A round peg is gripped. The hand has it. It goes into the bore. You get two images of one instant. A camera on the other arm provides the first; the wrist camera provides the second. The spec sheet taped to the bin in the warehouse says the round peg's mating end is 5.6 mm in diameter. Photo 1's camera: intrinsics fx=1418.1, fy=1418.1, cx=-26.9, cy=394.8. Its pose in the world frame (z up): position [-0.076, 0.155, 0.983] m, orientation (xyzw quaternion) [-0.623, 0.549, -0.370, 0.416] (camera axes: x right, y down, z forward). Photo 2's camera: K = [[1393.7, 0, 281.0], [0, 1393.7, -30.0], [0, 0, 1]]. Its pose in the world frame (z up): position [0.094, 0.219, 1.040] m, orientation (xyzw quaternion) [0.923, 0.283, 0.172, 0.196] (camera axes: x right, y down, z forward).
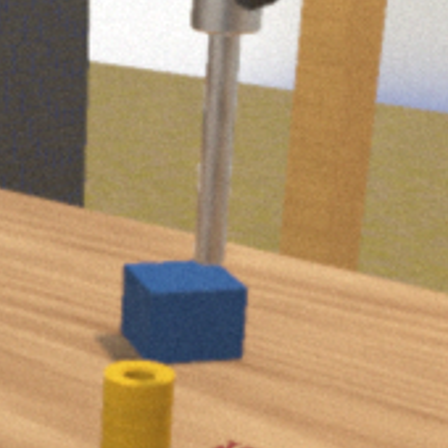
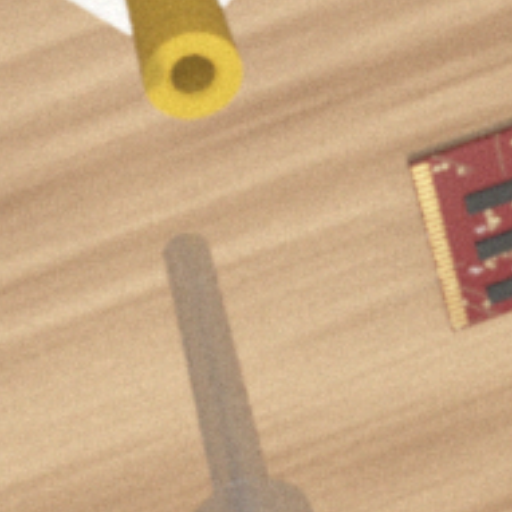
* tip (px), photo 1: [208, 261]
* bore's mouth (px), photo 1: [139, 373]
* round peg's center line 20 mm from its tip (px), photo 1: [216, 150]
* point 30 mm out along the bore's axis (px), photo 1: [147, 214]
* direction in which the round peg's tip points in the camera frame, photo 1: [0.00, 0.92, 0.38]
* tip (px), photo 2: [186, 250]
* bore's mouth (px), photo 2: [193, 76]
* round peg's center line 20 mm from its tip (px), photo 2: [213, 368]
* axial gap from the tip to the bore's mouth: 21.0 mm
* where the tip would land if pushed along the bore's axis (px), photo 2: [162, 149]
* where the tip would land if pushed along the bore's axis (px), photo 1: [201, 370]

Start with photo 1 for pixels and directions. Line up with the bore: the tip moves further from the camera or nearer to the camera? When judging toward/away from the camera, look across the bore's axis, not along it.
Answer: nearer

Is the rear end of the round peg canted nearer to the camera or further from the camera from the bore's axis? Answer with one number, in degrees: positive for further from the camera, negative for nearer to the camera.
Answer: 0

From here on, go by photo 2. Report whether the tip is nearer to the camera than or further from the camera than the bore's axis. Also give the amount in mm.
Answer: 9.9 mm further

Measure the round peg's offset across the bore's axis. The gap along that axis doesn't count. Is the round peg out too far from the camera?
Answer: Yes
